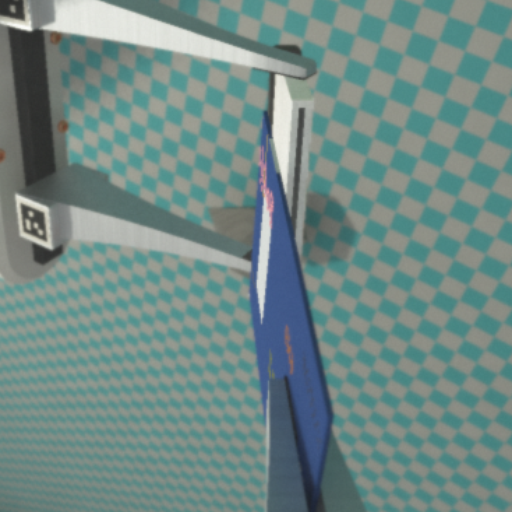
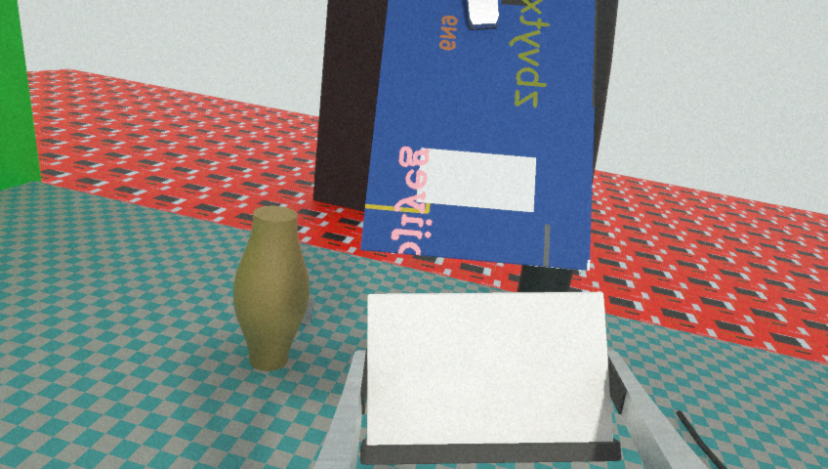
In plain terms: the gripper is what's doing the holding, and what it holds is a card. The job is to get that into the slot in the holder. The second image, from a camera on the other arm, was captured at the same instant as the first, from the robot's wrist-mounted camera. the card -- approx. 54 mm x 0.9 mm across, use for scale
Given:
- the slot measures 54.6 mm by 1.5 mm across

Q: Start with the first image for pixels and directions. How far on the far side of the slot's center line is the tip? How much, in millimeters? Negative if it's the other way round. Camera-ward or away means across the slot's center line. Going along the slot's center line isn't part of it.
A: -6
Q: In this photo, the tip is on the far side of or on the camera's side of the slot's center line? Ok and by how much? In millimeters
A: Camera's side, 6 mm
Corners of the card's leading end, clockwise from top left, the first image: (262, 115), (266, 115), (252, 288), (249, 288)
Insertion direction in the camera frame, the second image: [0.01, 0.99, -0.16]
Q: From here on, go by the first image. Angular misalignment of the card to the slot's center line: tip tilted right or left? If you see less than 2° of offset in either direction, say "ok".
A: ok
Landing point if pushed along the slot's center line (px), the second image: (475, 291)
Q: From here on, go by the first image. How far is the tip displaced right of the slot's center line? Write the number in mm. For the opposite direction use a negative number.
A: -9
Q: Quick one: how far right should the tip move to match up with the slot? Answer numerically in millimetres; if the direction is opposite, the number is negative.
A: 9
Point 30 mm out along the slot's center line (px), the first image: (310, 273)
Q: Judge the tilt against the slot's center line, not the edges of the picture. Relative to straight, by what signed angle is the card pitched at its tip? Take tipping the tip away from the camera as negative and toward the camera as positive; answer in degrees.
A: +6.0°
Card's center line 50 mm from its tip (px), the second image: (488, 65)
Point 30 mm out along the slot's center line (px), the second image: (480, 178)
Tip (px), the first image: (257, 209)
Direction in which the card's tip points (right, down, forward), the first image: [0.00, -0.57, 0.82]
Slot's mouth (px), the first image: (294, 208)
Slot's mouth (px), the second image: (484, 293)
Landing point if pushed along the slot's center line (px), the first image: (255, 195)
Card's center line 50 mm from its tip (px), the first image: (281, 359)
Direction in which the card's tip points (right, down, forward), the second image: [-0.09, 0.98, -0.19]
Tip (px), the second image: (474, 260)
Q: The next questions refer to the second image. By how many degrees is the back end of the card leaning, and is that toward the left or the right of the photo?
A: 5.6°, toward the right.
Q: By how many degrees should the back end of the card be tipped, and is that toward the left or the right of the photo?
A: 5.6°, toward the left.
